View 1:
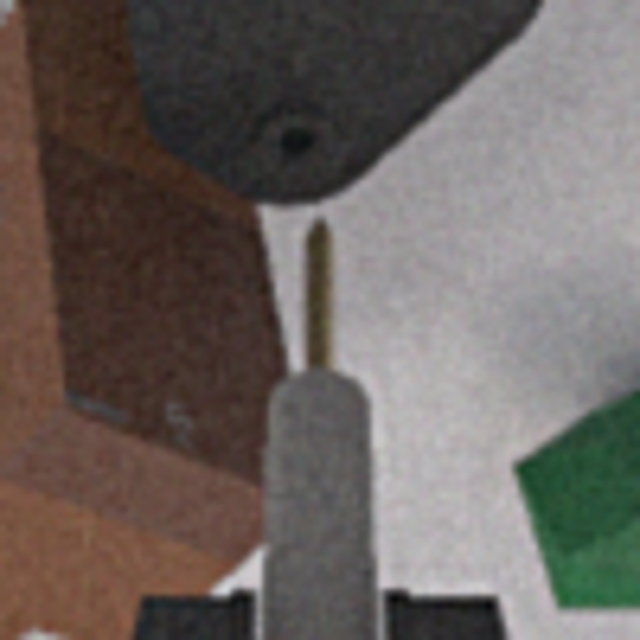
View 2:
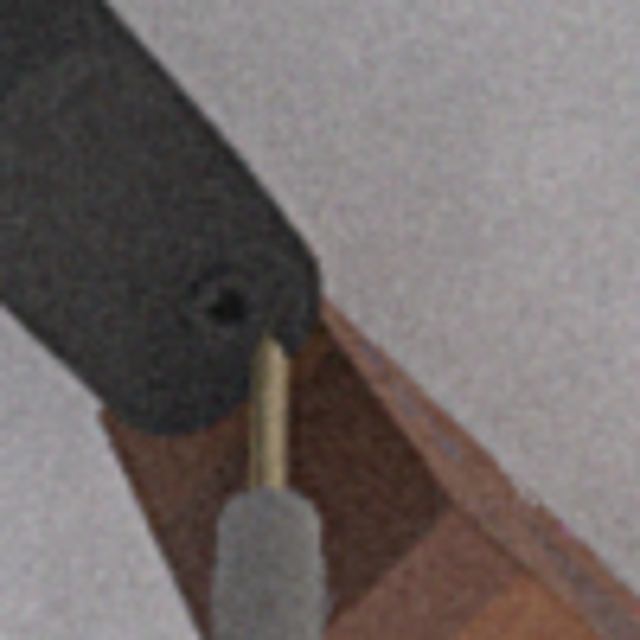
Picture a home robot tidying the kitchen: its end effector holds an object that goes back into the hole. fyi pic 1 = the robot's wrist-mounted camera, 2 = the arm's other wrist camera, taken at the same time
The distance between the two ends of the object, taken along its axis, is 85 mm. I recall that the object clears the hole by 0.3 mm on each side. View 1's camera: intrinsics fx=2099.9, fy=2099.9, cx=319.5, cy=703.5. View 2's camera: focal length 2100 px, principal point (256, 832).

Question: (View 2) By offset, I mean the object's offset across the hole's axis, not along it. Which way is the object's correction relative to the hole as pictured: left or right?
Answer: Left
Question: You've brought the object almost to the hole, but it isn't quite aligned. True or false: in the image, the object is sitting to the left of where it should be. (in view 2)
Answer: False
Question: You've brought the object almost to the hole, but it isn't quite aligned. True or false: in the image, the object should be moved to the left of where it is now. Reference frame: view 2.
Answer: True
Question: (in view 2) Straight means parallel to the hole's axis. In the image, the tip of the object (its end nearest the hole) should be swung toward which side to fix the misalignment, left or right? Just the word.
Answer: left
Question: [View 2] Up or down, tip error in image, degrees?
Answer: Up 7°
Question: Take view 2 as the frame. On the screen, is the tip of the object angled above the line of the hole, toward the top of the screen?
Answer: Yes
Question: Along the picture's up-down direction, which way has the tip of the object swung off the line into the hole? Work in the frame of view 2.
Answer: Upward
